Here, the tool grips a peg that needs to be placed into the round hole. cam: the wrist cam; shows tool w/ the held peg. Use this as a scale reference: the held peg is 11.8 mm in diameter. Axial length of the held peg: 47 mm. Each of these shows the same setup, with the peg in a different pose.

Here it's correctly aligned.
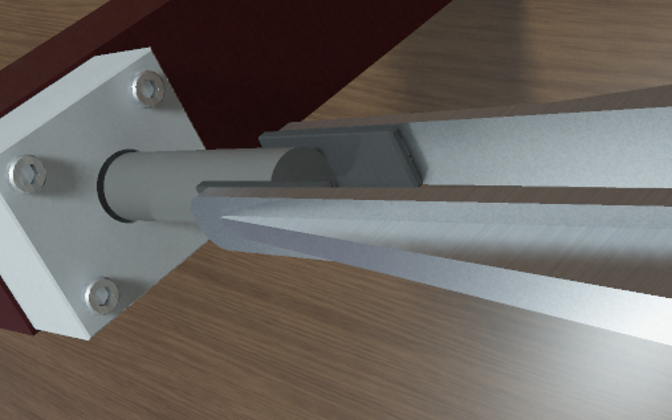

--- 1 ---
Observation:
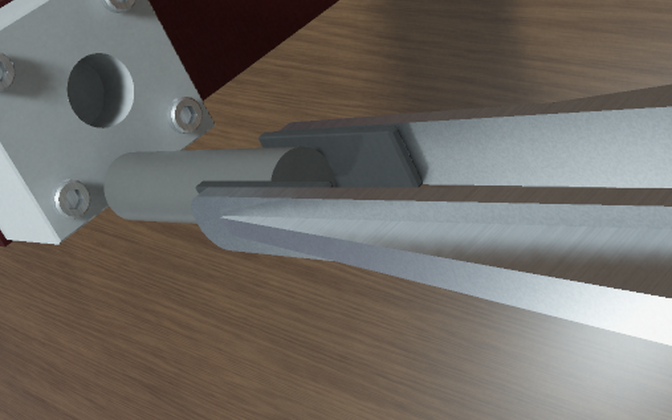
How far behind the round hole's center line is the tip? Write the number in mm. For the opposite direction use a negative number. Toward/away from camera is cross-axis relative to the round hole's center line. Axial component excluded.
3.8
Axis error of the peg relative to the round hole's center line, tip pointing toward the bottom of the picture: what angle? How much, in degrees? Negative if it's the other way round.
0.0
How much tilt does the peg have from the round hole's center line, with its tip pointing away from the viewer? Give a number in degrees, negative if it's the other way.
0.0
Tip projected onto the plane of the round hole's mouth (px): (126, 186)
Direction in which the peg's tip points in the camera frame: [-0.63, 0.00, 0.78]

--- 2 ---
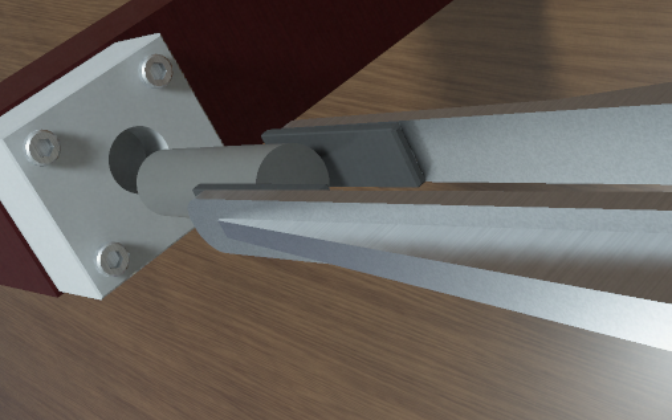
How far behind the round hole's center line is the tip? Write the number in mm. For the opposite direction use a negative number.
-3.3
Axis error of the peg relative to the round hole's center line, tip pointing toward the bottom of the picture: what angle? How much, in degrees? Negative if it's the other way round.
0.0
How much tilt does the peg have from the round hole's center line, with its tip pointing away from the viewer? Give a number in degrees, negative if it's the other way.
5.1
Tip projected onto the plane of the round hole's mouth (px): (124, 182)
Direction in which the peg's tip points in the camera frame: [-0.48, 0.00, 0.88]

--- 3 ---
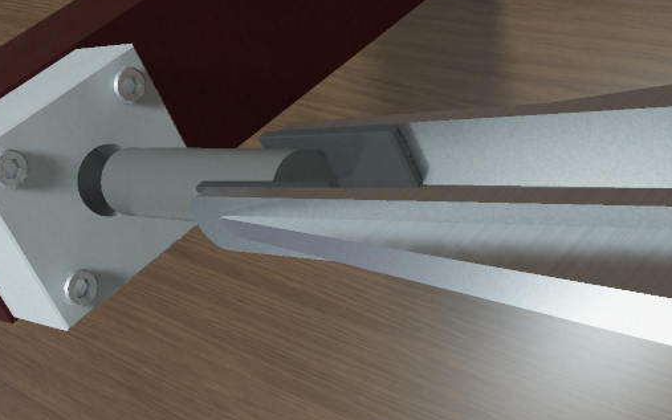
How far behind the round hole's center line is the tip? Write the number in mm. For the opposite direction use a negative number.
0.1
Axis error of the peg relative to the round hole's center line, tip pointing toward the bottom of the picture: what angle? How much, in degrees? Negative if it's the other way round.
0.4
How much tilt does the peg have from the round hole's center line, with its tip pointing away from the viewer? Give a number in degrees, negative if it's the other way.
0.2
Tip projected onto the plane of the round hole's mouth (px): (110, 180)
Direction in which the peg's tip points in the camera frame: [-0.64, -0.02, 0.77]

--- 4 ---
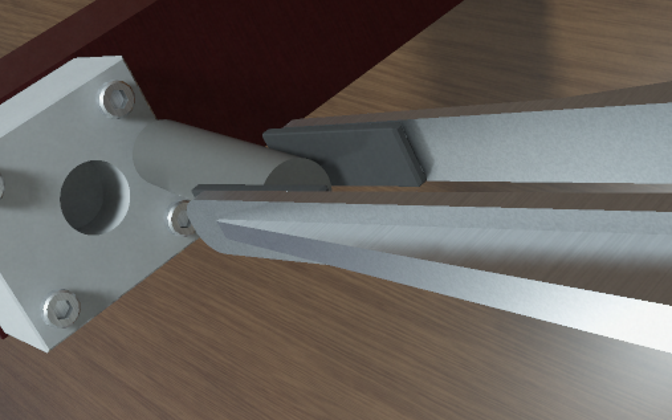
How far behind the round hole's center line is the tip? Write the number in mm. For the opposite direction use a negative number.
11.0
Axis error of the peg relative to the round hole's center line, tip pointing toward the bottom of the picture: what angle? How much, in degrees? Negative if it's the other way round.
-5.9
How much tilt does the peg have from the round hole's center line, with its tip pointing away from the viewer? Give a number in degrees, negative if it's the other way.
2.9
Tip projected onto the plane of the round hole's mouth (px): (160, 152)
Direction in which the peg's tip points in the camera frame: [-0.51, -0.16, 0.85]
